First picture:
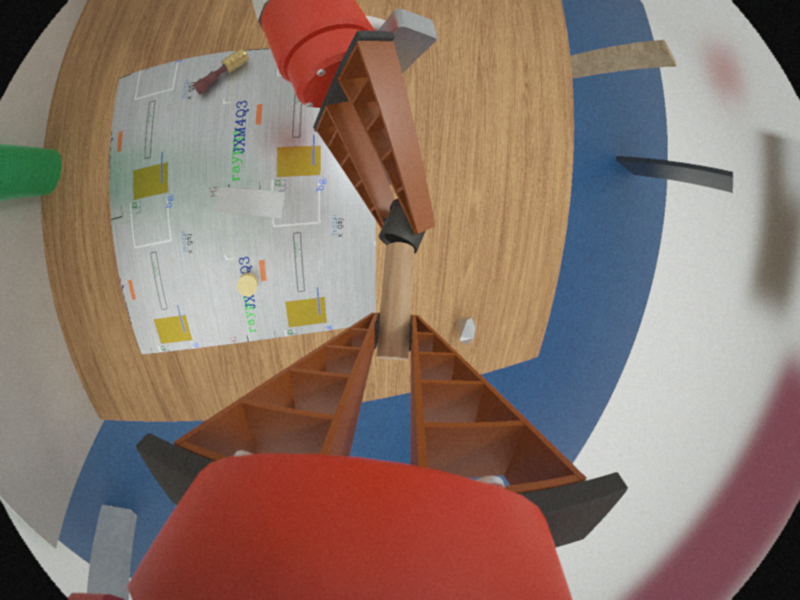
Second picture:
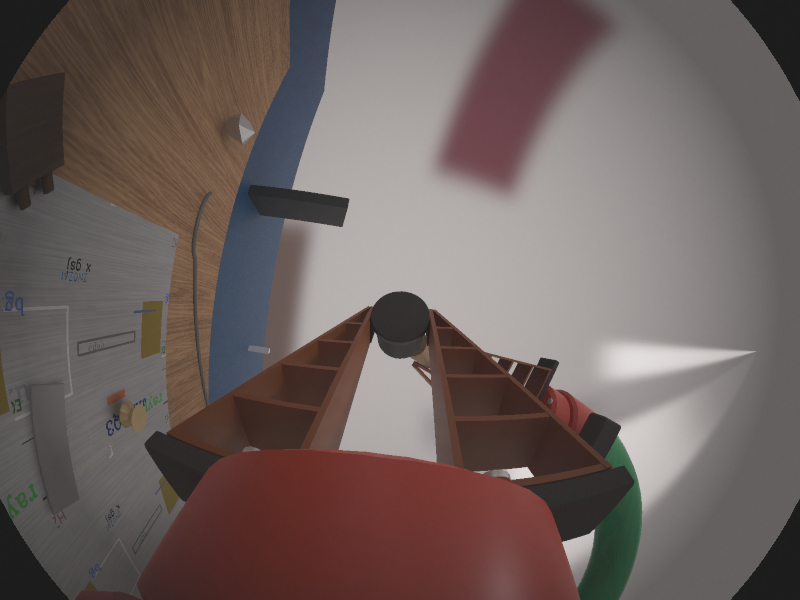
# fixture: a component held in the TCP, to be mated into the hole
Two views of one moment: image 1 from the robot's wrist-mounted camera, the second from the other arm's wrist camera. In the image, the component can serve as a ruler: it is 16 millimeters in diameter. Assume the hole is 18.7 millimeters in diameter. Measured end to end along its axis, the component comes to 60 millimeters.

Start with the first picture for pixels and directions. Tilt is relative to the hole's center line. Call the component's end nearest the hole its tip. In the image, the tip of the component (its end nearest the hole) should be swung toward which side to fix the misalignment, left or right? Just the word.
right

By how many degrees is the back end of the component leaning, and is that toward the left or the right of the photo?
17°, toward the right.

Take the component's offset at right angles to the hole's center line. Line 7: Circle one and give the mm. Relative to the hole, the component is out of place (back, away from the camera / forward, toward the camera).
Forward, toward the camera, 6 mm

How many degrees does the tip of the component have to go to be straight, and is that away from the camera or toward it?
10°, toward the camera

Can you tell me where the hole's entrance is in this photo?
x=397, y=243

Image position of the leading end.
x=399, y=249

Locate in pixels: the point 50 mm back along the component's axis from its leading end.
x=393, y=338

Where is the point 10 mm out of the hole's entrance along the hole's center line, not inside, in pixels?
x=391, y=258

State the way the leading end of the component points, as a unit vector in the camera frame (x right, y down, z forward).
[0.06, -0.95, 0.30]

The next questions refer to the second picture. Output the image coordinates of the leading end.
x=412, y=342

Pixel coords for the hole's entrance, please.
x=400, y=337

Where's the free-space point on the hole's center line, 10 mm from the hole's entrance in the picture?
x=400, y=345

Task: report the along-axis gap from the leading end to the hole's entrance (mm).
5 mm

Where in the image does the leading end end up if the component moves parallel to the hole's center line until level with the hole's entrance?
x=413, y=338

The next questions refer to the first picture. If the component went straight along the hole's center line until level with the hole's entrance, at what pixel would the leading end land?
x=403, y=241

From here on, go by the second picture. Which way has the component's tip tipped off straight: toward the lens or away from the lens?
Toward the lens, by 13°.
